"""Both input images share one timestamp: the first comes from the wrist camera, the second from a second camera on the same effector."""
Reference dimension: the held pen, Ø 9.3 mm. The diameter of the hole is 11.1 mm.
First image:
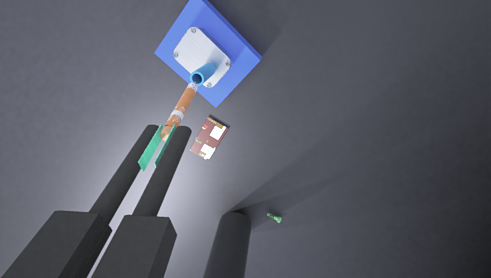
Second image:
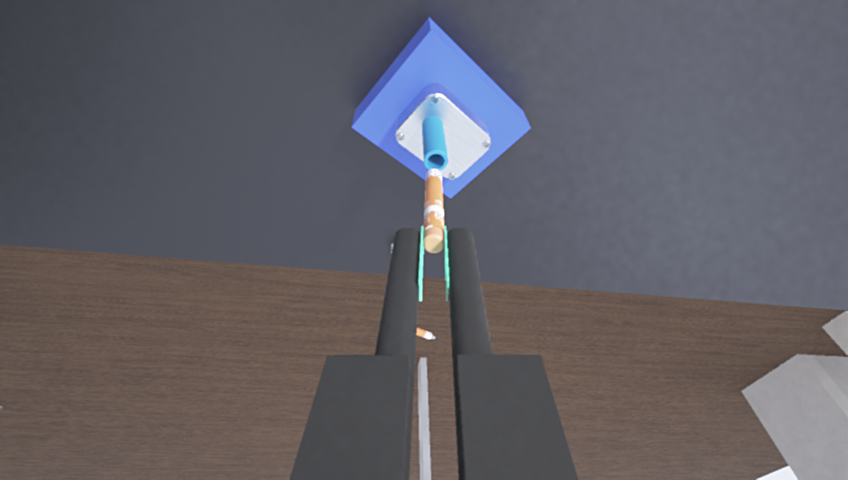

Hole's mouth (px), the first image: (197, 78)
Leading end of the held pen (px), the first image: (195, 81)
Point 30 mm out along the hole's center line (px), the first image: (186, 86)
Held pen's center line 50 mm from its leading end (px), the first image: (181, 108)
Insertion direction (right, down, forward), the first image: [0.11, -0.48, 0.87]
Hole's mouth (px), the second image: (436, 161)
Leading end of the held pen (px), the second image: (433, 168)
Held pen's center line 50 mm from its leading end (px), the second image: (433, 205)
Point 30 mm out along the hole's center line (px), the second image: (438, 189)
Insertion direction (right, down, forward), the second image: [-0.05, -0.69, 0.72]
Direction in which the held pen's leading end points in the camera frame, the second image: [0.00, -0.52, 0.85]
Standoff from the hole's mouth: 8.9 mm
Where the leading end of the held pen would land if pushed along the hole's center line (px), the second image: (433, 161)
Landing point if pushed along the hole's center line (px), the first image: (198, 79)
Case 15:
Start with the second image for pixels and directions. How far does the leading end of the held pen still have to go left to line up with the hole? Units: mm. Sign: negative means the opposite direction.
-1.8
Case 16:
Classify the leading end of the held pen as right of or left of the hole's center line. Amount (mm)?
Left, 1.8 mm
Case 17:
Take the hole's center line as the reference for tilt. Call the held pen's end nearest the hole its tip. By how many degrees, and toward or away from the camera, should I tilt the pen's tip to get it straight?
12.3 degrees, toward the camera.
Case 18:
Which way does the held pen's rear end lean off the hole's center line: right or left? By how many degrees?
Left, 1.7°
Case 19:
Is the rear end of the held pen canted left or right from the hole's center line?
Left
